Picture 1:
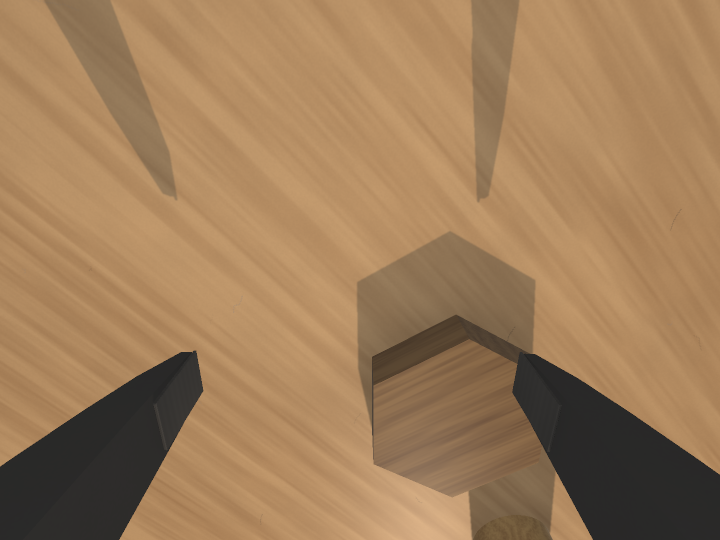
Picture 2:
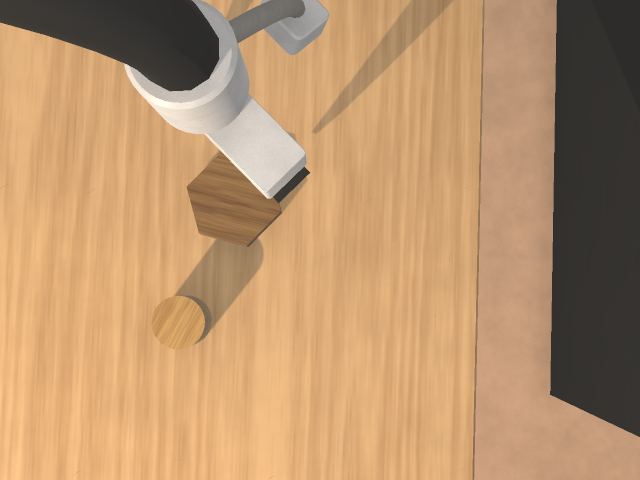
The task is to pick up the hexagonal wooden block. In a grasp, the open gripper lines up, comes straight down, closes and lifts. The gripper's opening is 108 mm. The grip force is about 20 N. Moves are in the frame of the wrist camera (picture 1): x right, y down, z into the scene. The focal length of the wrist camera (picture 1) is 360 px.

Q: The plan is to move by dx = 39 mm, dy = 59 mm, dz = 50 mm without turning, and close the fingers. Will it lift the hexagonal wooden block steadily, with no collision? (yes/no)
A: no

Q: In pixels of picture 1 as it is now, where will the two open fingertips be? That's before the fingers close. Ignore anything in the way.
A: (328, 464) and (552, 465)

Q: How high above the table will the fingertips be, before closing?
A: 7 mm

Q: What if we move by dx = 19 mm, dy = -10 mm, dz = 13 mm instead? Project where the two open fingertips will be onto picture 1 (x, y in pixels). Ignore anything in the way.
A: (265, 334) and (549, 335)

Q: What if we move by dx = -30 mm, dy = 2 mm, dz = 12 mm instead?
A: (135, 368) and (423, 369)

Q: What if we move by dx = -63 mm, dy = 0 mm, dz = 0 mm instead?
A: (14, 370) and (330, 372)
